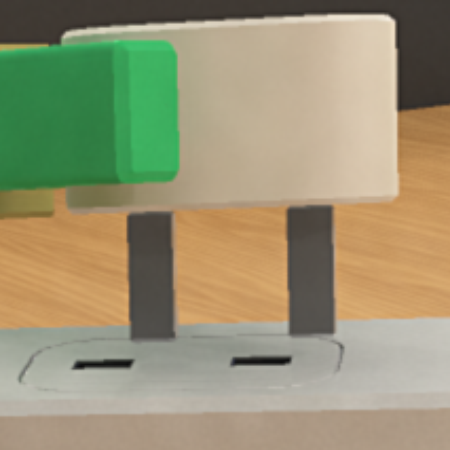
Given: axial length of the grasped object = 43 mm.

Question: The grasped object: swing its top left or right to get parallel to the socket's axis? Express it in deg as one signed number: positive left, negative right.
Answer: 0
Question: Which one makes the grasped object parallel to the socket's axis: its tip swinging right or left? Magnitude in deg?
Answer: 0°
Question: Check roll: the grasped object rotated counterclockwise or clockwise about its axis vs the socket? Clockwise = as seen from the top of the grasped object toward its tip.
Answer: clockwise
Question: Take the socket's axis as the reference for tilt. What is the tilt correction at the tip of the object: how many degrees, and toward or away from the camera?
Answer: 9° away from the camera
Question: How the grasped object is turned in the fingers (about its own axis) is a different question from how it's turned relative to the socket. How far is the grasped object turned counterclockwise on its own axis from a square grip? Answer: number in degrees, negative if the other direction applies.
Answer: 31
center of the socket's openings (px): (181, 362)
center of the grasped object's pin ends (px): (233, 339)
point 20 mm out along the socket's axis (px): (177, 220)
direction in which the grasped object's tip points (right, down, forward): [0.04, 0.99, 0.12]
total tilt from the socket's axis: 9°
